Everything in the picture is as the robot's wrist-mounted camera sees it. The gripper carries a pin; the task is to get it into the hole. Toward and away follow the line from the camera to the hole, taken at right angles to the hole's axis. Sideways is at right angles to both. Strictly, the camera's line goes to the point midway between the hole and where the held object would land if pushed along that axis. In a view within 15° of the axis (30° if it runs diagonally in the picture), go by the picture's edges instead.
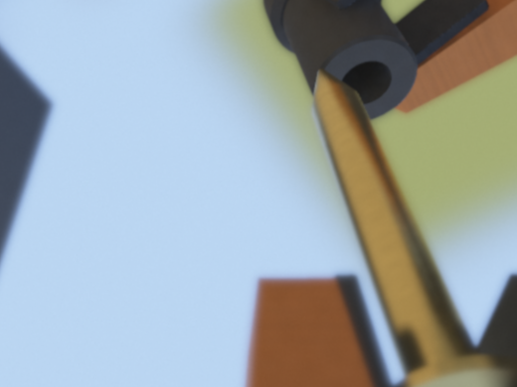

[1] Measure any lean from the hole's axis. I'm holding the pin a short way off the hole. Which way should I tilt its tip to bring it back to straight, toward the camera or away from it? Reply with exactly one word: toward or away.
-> toward
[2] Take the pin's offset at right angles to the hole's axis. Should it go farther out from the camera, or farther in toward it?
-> Farther out from the camera, 4.7 mm.
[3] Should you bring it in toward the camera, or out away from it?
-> Out away from it
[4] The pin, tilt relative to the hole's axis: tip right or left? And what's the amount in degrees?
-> Right, 1 degree
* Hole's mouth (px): x=365, y=83
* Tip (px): x=321, y=71
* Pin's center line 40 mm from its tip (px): x=432, y=345
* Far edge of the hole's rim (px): x=374, y=101
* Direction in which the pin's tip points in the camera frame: [-0.01, -0.64, 0.77]
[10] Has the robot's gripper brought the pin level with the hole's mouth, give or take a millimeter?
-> Yes
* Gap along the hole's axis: 0.2 mm
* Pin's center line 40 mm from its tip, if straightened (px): x=458, y=367
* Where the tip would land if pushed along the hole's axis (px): x=321, y=70
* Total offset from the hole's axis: 6.0 mm
